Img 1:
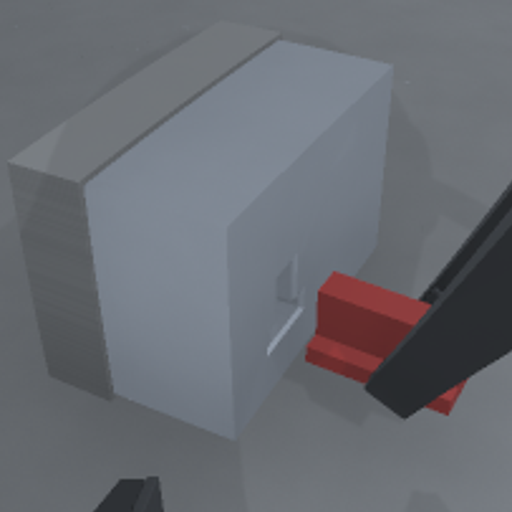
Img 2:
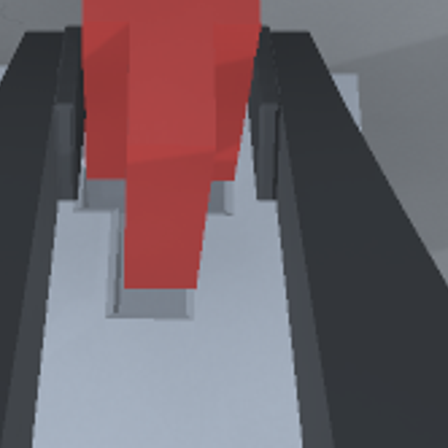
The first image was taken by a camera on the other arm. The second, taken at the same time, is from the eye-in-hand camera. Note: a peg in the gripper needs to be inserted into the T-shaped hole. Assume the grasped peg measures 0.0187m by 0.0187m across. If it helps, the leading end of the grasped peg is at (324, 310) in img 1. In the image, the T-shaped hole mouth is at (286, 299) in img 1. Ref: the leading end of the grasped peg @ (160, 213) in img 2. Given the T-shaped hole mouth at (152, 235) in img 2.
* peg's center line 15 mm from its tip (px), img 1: (380, 330)

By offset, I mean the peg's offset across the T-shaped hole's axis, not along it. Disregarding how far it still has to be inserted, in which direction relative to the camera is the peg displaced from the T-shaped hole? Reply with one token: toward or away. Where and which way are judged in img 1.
toward

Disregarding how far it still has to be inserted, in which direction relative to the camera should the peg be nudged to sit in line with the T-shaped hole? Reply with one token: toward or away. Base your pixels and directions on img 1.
away
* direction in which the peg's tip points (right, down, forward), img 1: [-0.91, -0.33, 0.24]
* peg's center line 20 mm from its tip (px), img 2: (165, 139)

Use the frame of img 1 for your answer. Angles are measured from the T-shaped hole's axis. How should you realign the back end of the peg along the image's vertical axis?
Tilt it up

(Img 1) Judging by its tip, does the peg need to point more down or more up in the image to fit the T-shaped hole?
down
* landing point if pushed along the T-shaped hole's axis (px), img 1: (284, 297)
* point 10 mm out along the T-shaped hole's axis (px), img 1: (322, 311)
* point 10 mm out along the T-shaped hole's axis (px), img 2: (151, 205)
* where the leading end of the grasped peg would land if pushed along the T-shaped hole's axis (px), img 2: (160, 246)

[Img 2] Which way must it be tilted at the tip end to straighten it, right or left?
right
